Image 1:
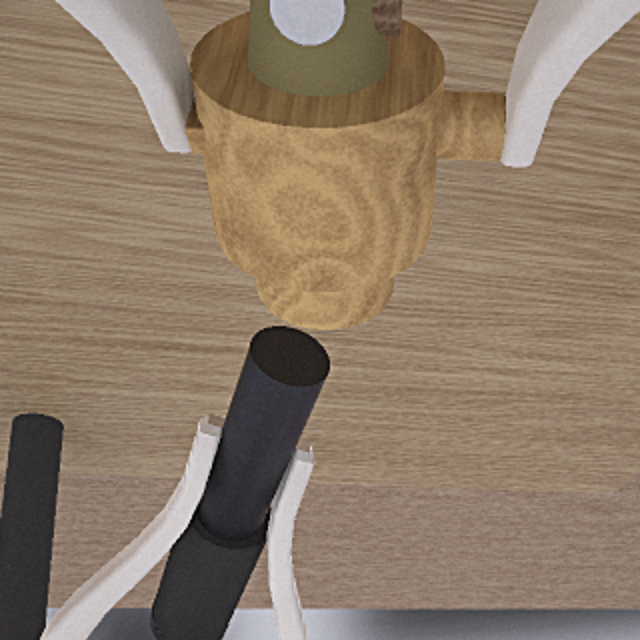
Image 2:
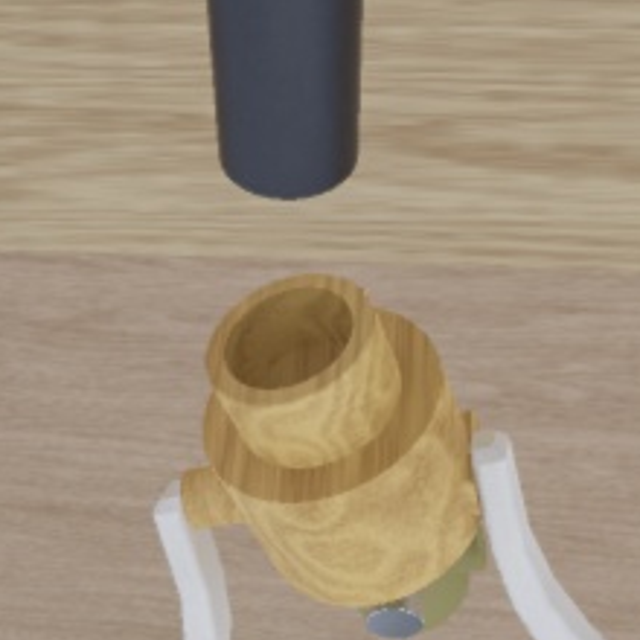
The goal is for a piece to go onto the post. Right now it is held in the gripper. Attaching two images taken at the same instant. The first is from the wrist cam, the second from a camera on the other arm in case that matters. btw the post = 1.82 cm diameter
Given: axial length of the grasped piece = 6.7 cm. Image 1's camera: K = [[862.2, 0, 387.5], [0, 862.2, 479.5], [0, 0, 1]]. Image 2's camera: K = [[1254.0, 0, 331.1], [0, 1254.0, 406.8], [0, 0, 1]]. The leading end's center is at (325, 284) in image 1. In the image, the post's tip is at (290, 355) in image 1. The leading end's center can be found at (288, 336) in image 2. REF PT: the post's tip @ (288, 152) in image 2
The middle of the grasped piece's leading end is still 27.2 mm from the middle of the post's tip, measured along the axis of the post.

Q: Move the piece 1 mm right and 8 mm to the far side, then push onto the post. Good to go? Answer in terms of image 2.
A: Not yet. Tilt the piece's rear end 18.4° left and 3.4° to the far side, pivoting on its leading end. Then make that move, and push it straight on.
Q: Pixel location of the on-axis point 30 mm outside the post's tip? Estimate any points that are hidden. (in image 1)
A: (332, 247)
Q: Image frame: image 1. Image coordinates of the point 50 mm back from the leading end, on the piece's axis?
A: (317, 10)
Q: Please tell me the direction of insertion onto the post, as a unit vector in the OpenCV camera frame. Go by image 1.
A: [-0.35, 0.59, 0.73]
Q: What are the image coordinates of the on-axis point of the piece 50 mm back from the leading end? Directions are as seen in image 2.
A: (385, 530)
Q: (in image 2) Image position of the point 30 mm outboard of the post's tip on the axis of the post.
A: (292, 310)
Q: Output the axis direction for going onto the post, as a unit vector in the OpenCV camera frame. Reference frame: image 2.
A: [0.01, -0.62, -0.78]
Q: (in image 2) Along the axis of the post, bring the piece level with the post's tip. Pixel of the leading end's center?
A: (283, 193)
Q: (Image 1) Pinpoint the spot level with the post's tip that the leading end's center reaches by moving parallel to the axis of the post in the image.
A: (287, 380)
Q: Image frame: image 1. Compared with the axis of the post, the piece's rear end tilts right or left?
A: left
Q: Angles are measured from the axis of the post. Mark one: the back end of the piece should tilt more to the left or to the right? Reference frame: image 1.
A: right
